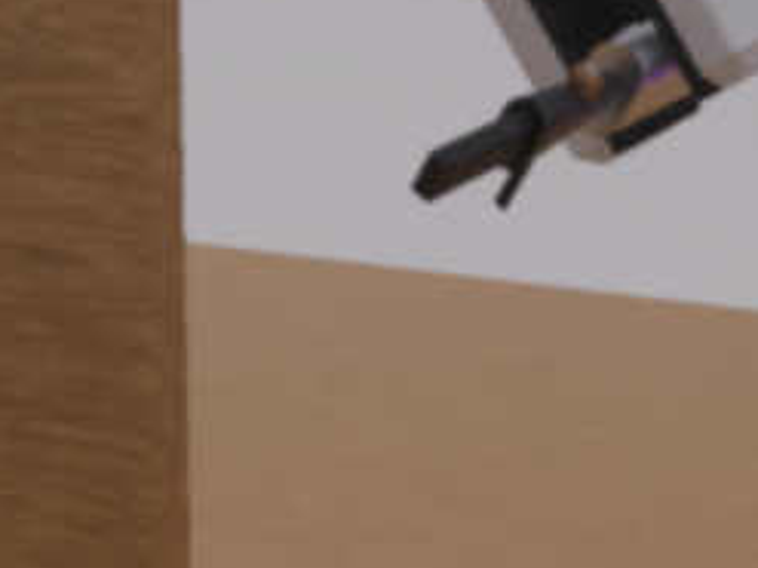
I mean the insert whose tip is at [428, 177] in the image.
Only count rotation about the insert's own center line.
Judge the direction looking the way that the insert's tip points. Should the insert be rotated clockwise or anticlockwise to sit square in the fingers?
anticlockwise
